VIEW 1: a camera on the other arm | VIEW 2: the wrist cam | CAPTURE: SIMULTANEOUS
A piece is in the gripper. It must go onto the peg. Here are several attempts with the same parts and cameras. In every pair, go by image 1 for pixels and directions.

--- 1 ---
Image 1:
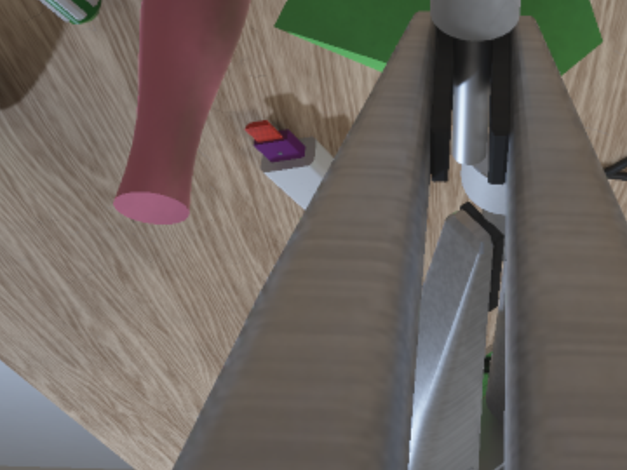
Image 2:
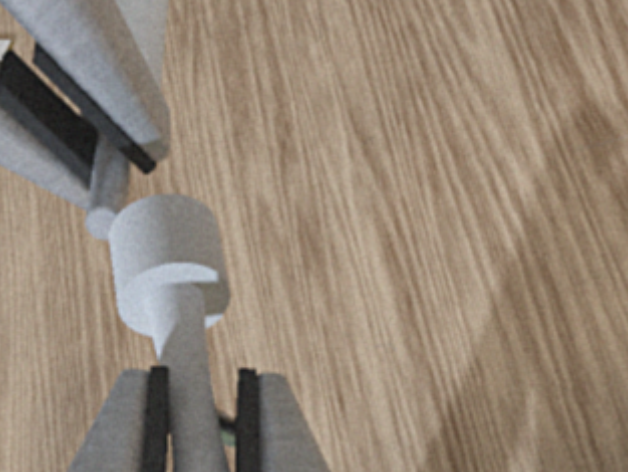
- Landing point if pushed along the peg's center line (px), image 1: [510, 132]
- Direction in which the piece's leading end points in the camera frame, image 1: [0.06, -0.49, -0.87]

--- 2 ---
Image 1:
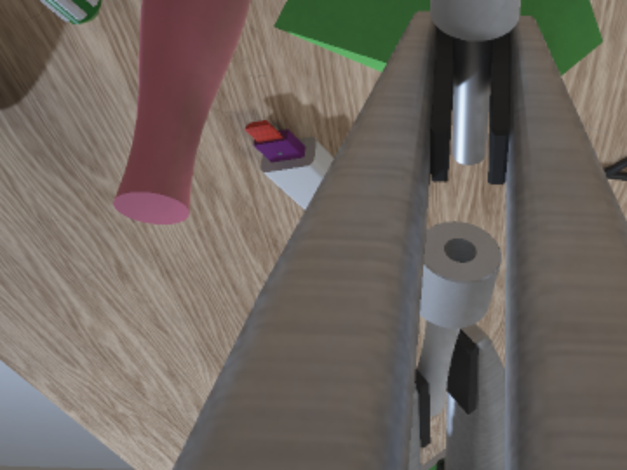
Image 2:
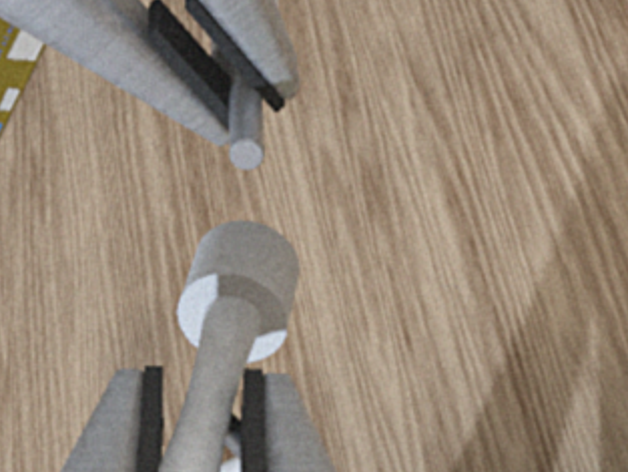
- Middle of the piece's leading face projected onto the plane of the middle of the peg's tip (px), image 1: [464, 149]
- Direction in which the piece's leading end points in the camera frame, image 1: [0.17, -0.77, -0.61]
